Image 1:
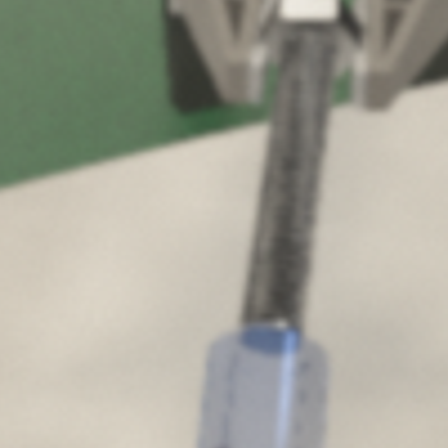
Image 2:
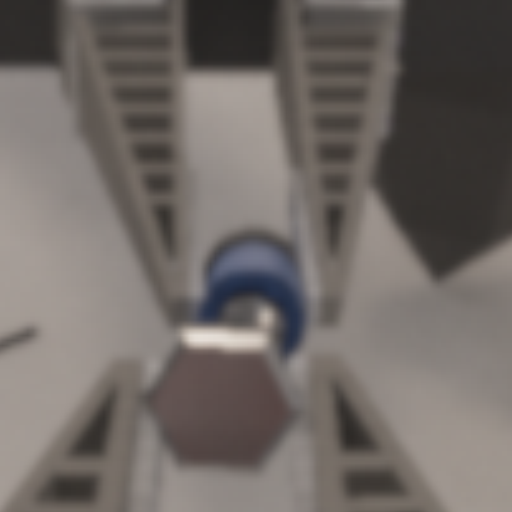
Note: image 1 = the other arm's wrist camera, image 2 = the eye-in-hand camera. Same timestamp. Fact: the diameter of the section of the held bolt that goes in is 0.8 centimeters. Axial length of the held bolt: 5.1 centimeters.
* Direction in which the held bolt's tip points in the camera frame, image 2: [0.03, -0.03, 1.00]
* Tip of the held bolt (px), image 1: (269, 341)
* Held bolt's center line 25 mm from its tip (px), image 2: (239, 358)
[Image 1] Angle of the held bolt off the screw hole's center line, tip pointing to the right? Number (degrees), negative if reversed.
-2
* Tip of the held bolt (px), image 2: (251, 326)
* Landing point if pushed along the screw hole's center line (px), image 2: (251, 324)
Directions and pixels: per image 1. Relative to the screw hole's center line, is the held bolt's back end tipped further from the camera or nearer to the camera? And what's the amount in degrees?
1° nearer
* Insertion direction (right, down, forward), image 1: [-0.07, 0.88, -0.47]
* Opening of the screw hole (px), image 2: (251, 323)
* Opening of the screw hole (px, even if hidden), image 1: (268, 357)
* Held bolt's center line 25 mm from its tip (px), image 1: (293, 166)
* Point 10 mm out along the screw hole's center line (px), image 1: (275, 283)
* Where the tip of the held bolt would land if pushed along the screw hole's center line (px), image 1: (268, 357)
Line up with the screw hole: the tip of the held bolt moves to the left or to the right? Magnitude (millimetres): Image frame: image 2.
0 mm
